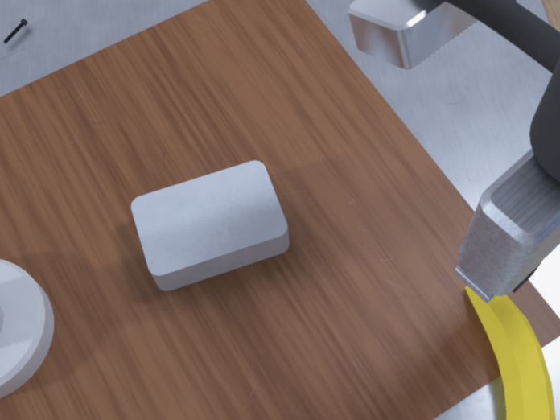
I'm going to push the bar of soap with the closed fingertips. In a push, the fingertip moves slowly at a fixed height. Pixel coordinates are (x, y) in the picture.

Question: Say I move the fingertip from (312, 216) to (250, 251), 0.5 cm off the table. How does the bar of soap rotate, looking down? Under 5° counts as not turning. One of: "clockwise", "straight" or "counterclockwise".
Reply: clockwise

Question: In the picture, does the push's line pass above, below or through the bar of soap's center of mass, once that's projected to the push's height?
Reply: Below it

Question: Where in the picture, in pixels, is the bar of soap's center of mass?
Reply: (211, 225)
